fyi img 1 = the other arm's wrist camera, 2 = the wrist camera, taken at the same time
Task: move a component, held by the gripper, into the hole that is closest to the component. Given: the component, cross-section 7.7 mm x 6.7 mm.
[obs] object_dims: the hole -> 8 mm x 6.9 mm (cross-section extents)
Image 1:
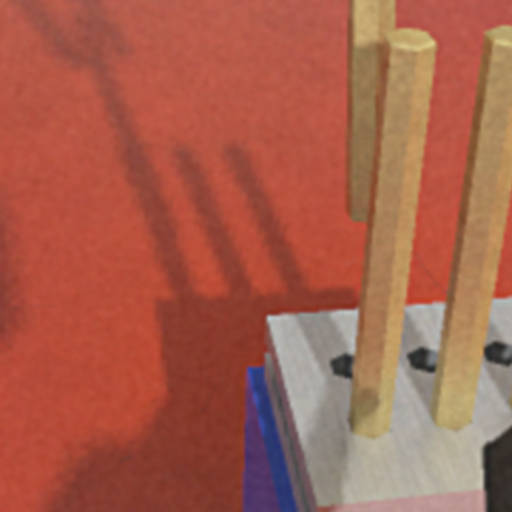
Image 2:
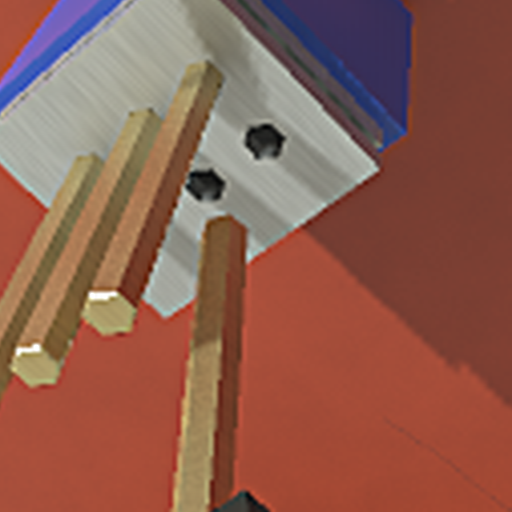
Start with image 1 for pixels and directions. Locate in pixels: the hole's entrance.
(349, 366)
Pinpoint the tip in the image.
(366, 215)
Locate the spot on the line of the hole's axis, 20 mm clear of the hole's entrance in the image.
(357, 279)
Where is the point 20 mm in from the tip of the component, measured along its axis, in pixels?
(369, 103)
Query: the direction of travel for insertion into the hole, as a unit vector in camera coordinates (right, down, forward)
[-0.06, 0.83, 0.56]
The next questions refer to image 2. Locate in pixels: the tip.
(224, 231)
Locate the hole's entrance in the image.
(263, 141)
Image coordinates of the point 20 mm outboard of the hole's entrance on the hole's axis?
(249, 196)
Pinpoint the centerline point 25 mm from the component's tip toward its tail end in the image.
(216, 334)
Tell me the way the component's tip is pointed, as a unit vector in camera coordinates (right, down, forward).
[0.14, -0.63, 0.76]
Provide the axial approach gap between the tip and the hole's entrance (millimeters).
35.3
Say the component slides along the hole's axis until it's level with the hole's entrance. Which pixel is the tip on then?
(254, 130)
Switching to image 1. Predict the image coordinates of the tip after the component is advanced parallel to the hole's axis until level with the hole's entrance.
(351, 376)
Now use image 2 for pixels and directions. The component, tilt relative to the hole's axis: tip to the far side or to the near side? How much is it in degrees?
2.8° to the near side
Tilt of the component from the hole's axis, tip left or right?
left
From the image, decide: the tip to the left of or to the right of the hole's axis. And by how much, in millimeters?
2.3 mm left
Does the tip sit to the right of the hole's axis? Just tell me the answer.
no
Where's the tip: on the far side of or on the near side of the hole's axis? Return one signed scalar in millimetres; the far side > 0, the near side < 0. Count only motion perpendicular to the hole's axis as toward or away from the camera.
-1.6
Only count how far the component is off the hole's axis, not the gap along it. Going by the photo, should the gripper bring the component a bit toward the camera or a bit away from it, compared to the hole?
A bit away from the camera, 1.6 mm.
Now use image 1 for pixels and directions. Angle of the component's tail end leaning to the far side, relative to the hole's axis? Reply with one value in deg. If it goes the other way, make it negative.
6.8
